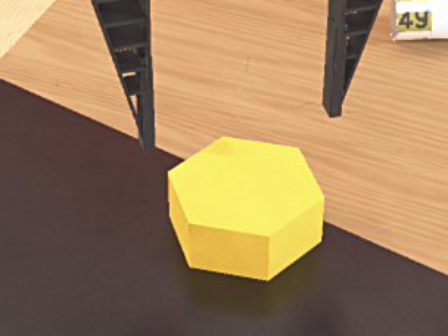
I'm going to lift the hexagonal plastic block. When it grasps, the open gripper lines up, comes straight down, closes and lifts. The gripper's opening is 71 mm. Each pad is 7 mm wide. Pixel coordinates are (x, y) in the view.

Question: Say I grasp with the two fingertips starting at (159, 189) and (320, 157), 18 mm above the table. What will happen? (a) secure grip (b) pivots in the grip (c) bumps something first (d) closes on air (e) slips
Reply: a
